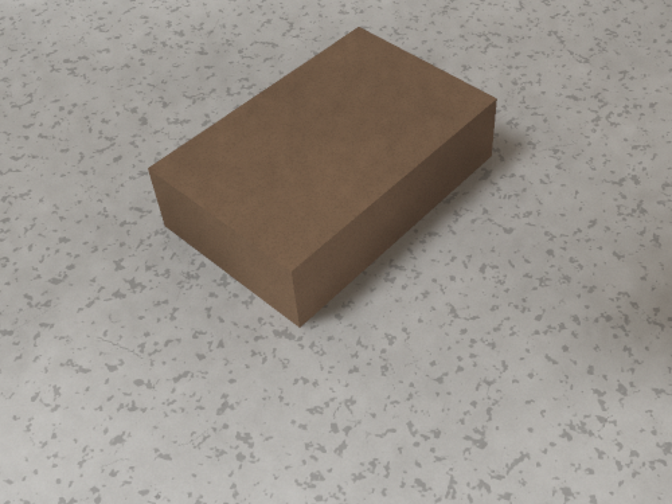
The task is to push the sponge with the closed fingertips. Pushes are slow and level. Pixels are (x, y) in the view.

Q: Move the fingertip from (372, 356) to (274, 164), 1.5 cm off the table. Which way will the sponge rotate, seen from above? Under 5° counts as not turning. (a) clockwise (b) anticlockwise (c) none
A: a
